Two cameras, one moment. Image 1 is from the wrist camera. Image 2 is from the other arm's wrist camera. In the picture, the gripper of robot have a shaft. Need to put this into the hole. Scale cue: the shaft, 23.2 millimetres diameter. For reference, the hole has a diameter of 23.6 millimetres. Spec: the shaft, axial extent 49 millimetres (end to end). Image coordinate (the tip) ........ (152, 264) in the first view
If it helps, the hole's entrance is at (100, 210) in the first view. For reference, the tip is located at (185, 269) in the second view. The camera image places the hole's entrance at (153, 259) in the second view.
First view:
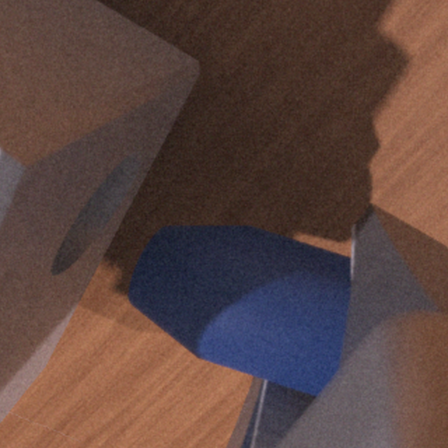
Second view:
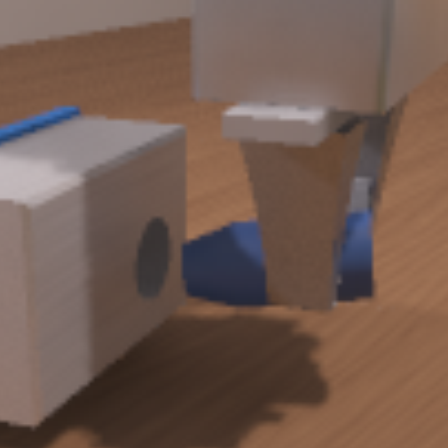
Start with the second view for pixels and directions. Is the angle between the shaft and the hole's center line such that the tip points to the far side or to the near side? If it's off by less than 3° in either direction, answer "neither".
Near side

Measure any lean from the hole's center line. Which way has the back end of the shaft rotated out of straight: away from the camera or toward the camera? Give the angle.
Away from the camera, 13°

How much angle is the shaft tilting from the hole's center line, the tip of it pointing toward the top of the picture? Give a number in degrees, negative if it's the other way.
-12

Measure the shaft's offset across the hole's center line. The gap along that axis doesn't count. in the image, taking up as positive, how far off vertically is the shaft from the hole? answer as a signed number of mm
-1.4 mm

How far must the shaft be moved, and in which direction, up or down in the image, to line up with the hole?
1.4 mm up

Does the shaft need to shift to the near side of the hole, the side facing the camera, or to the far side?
far

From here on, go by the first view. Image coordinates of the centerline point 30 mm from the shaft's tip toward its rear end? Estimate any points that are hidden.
(313, 316)

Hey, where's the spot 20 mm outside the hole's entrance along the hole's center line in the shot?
(207, 264)

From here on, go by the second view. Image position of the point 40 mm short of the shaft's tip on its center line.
(335, 257)

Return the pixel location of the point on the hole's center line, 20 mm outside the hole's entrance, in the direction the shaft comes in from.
(220, 268)

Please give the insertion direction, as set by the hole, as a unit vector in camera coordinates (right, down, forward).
[-0.92, -0.17, 0.36]

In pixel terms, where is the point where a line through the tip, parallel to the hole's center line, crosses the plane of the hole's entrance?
(146, 263)

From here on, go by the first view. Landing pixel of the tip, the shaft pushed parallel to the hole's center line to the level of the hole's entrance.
(88, 233)

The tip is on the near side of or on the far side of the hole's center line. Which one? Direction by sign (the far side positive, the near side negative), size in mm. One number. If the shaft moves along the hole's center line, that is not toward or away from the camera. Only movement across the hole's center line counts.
2.9

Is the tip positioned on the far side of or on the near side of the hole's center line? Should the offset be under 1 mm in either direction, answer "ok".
Far side
